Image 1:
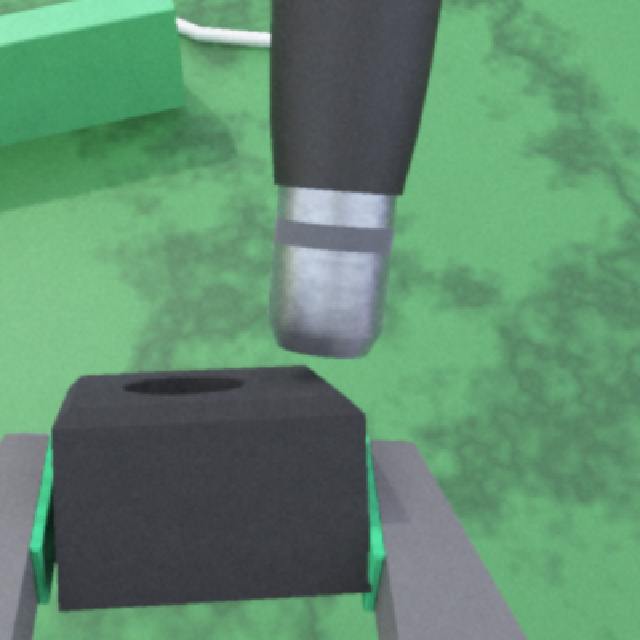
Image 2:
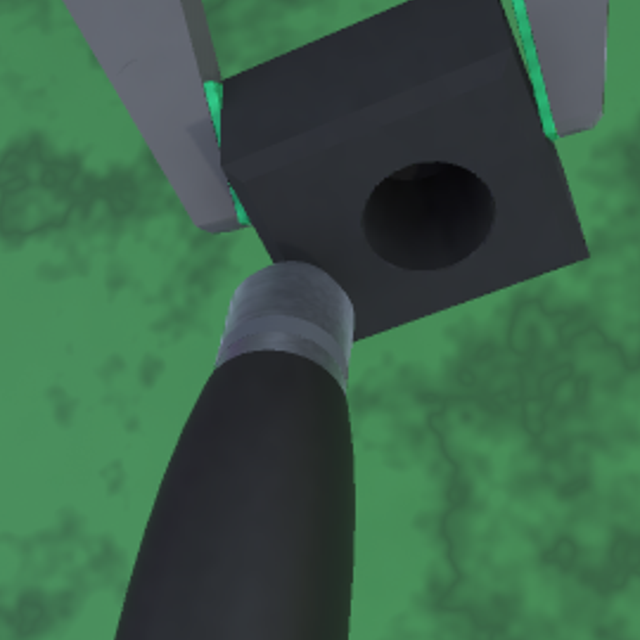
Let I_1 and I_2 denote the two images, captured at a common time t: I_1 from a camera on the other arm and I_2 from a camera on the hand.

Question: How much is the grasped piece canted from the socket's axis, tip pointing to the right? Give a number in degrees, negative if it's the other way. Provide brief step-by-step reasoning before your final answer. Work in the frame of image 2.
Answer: Tip at (294, 301)
50 mm back along its center line: (242, 583)
If it were straight, that would be at (310, 595)
The difference has a component of 64.9 px to the left
At about 9.7 px/mm, that's 64.9 / 9.7 = 6.7 mm
Its rear end leans asin(6.7 / 50) = 8° that way, so its tip points to the right
Answer: 8
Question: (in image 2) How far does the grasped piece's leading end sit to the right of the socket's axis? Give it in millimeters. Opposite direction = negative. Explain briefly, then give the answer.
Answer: Tip at (294, 301), socket at (428, 219)
Gap along the axis ≈ 3.6 mm
Pushed straight in, it lands at (293, 284)
Its miss has a component of 141.2 px to the left
Scale that way ≈ 7.96 px/mm
Offset = 141.2 / 7.96 = 17.7 mm
Answer: -17.7
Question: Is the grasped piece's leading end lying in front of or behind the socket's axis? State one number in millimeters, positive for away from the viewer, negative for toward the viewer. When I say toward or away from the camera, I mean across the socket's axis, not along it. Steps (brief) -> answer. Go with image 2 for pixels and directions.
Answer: Image 2: tip at (294, 301), socket at (428, 219)
Image 1: tip at (322, 348), socket at (184, 384)
Let g be the gap along the axis, d the offset away from image 2's camera, and s the offset to the right in image 2
s ≈ -17.7 mm
In image 2 it looks 7.0 mm out along the axis: 0.57 g + 0.82 d + 0.07 s = 7.0
In image 1 it looks 4.0 mm out along the axis: 0.99 g + 0.14 d + 0.04 s = 4.0
Solving: g = 3.7 mm, d = 7.5 mm
Answer: 7.5
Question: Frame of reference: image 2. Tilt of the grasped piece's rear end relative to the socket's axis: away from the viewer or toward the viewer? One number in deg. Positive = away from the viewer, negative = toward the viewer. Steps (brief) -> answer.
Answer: Tip at (294, 301)
50 mm back along its center line: (242, 583)
If it were straight, that would be at (310, 595)
The difference has a component of 14.7 px toward the viewer
At about 6.6 px/mm, that's 14.7 / 6.6 = 2.2 mm
Its rear end leans asin(2.2 / 50) = 3° that way, so its tip points away from the viewer
Answer: -3
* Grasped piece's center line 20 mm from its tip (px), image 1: (336, 202)
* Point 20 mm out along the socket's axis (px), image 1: (178, 233)
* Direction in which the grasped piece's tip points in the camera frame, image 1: [-0.08, 0.99, 0.10]
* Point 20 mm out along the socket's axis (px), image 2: (445, 317)
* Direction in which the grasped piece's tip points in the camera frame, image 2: [0.16, -0.65, 0.74]
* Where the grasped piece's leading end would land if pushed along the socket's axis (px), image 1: (323, 375)
